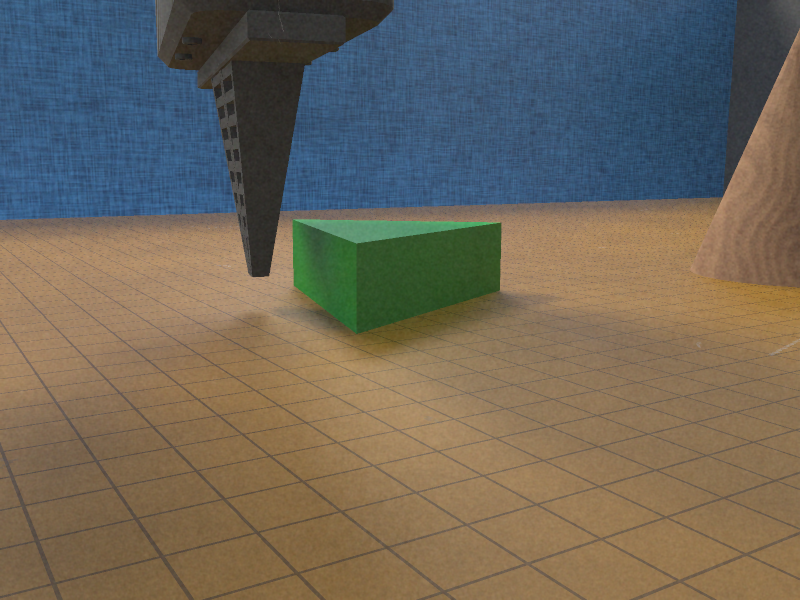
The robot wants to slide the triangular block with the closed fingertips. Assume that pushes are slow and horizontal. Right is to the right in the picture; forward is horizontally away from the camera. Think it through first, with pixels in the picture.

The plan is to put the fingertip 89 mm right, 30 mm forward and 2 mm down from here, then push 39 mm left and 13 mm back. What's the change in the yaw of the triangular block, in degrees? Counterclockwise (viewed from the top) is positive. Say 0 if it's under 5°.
Center of mass: (384, 263)
Path: (543, 269) to (427, 274)
The line of the push goes through the center of mass.
The fingertip meets that side 51° from head-on, so it slides along it, and the force ends up right of the center of mass.
That turns it counterclockwise.
Answer: 9
